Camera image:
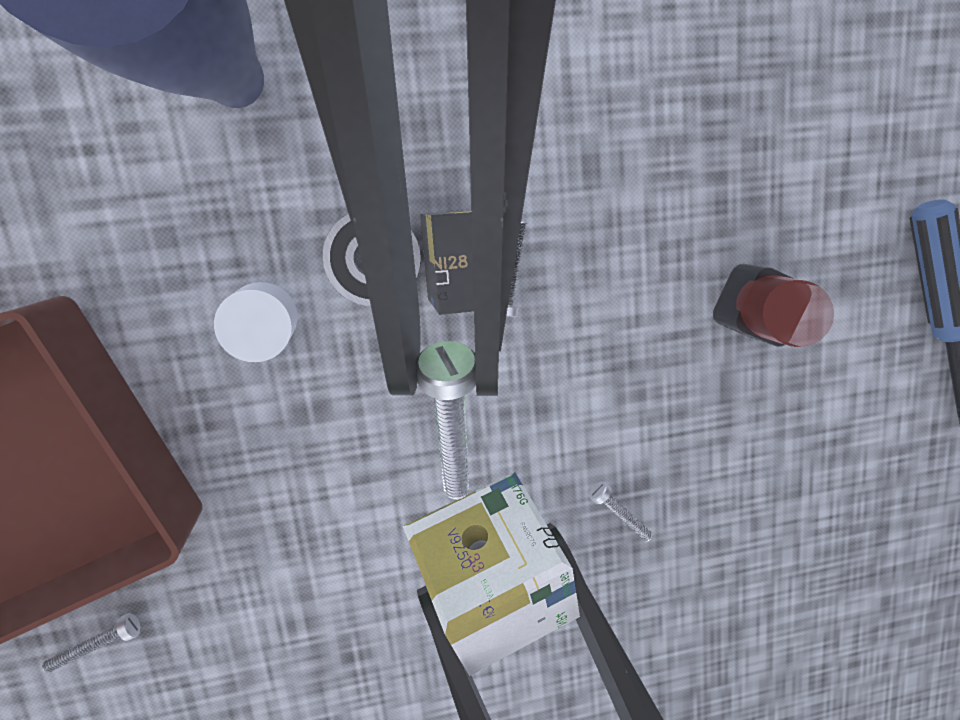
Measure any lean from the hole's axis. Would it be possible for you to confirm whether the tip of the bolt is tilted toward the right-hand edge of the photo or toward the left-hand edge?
It is tilted toward the left-hand edge.

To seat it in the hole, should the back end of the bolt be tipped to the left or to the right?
left
